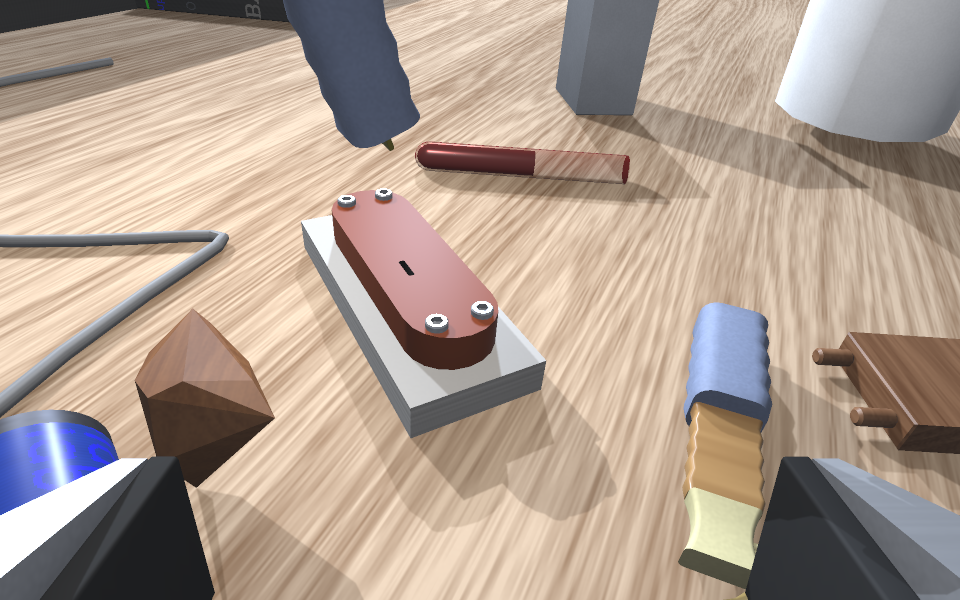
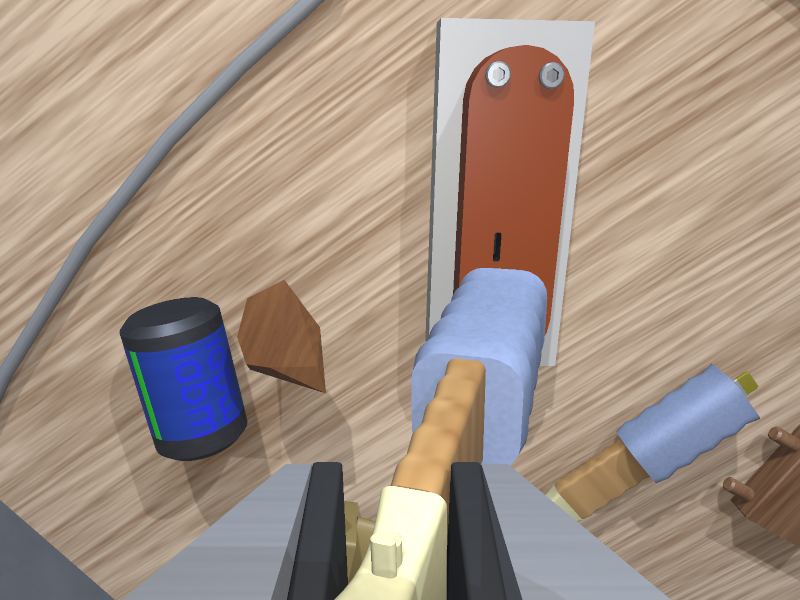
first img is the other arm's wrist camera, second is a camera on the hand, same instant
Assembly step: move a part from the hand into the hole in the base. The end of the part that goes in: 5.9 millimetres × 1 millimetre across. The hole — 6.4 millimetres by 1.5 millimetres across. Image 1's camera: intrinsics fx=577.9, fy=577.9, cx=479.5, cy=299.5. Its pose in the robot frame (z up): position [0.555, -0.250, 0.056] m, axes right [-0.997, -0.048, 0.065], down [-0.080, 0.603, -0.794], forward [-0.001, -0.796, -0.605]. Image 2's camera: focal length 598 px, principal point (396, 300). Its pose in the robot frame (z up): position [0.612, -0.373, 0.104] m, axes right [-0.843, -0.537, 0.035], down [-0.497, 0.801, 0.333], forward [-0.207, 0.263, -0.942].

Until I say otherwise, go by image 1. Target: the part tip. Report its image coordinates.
(386, 144)

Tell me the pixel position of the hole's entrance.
(406, 268)

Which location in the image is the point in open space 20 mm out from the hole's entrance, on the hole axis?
(405, 189)

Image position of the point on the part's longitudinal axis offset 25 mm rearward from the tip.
(336, 13)

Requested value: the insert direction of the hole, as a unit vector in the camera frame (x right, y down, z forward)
[-0.06, 0.79, 0.60]

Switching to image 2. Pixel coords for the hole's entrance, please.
(497, 247)

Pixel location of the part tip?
(505, 304)

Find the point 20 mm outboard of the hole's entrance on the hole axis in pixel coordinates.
(518, 274)

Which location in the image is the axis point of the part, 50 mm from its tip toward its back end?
(436, 490)

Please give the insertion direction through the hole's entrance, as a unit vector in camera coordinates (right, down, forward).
[-0.04, -0.33, 0.94]

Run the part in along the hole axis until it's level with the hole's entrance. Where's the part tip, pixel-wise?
(475, 255)

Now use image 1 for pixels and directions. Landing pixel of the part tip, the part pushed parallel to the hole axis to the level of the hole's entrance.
(391, 276)

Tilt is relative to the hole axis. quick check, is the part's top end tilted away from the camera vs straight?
no

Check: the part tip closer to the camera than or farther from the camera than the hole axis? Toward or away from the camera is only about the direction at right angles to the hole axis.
Closer

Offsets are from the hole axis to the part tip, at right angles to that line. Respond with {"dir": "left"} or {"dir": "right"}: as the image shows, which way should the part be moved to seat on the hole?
{"dir": "right"}

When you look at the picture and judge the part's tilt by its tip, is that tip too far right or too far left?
The tip is too far right.

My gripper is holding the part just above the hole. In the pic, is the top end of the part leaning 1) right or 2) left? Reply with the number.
2
